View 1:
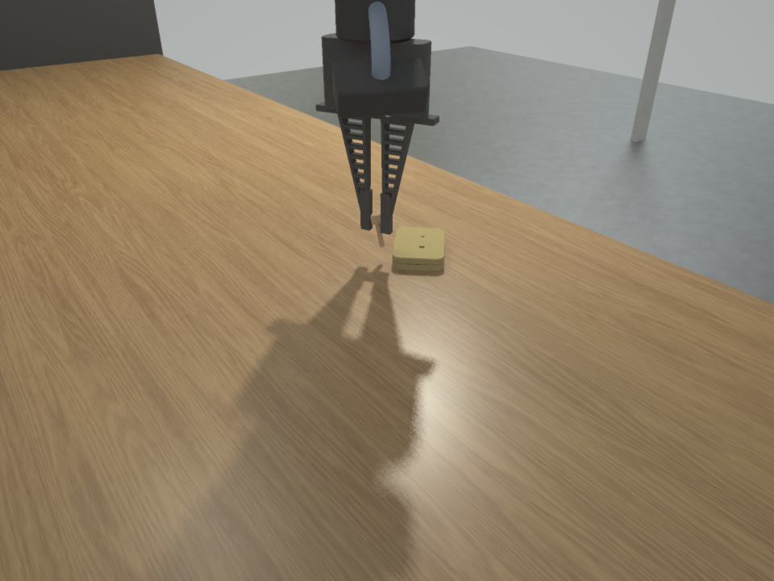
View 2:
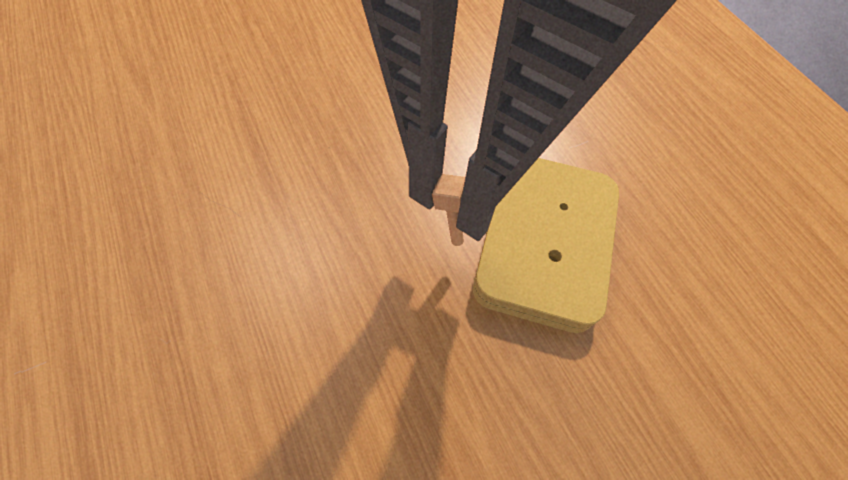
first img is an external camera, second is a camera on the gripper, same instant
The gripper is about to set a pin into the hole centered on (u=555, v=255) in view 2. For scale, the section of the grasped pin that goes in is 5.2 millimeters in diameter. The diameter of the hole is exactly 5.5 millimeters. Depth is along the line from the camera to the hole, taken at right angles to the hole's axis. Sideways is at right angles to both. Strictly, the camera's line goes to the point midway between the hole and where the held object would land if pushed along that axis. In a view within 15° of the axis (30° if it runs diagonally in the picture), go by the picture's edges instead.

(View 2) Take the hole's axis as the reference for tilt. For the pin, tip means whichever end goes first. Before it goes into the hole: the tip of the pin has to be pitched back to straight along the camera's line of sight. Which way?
Away from the lens
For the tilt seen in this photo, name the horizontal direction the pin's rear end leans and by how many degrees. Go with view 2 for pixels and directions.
Left, 12.2°
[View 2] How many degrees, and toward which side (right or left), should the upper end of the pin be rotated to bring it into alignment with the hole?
12.2° to the right
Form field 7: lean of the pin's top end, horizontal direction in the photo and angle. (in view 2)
Left, 12.2°
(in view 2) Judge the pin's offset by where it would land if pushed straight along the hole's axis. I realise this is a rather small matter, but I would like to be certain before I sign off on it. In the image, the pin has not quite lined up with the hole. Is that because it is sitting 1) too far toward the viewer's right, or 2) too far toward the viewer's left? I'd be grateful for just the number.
2
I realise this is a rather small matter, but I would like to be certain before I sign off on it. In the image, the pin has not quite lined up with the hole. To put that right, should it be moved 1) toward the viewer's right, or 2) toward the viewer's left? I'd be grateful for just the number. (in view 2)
1
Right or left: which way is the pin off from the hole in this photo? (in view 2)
It's off to the left.
